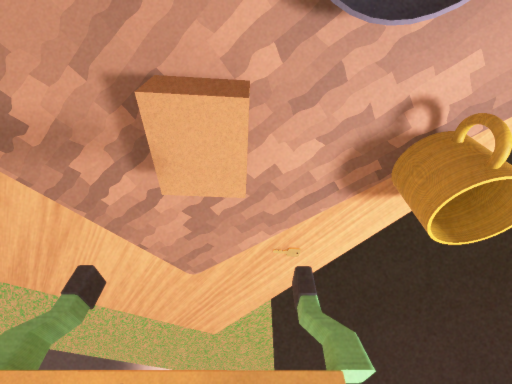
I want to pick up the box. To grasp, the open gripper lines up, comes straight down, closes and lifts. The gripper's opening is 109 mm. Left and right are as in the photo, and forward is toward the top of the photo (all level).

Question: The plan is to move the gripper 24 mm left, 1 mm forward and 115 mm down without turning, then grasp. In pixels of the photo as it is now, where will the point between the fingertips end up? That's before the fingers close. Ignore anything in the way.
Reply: (195, 161)

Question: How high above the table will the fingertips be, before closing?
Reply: 53 mm

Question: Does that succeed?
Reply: No.

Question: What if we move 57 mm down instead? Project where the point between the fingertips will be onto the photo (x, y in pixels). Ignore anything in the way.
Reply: (211, 205)

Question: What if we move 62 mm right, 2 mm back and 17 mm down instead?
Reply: (301, 250)

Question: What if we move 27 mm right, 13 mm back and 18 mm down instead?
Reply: (246, 259)

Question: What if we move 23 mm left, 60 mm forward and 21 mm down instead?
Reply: (137, 166)

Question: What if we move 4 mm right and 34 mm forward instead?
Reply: (194, 236)

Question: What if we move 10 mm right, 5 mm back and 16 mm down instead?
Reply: (219, 256)

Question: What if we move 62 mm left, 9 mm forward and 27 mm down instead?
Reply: (103, 228)
